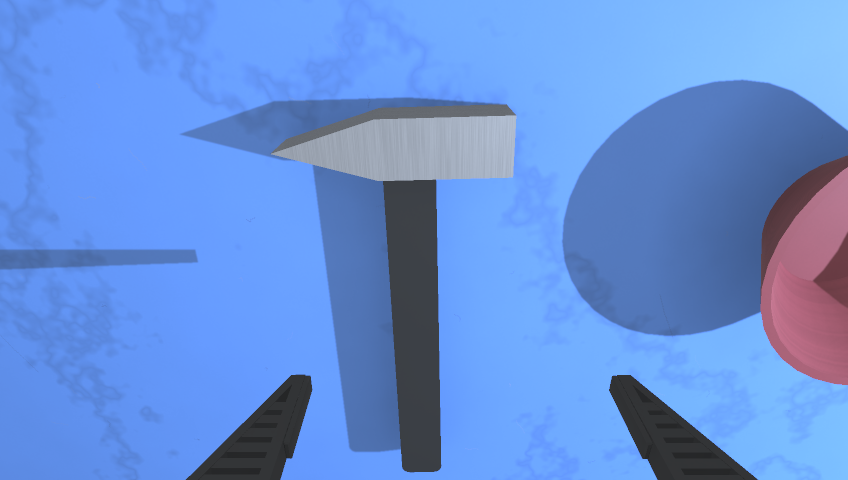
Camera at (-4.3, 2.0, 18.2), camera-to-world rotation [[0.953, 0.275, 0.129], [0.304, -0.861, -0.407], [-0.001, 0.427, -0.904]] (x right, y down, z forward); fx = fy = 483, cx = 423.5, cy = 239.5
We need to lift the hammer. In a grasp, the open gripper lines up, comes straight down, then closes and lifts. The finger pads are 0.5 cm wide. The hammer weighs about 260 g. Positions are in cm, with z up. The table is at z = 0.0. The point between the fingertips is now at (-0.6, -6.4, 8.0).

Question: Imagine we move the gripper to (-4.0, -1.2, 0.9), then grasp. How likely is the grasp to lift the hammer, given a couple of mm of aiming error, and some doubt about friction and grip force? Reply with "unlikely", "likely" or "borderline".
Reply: unlikely

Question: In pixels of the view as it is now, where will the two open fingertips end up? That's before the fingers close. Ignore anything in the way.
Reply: (290, 112) and (520, 112)

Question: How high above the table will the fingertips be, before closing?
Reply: 0.9 cm

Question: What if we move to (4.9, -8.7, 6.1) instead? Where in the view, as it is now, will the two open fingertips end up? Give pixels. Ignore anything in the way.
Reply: (466, 432) and (704, 433)

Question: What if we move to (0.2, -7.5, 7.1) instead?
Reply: (336, 397) and (607, 398)
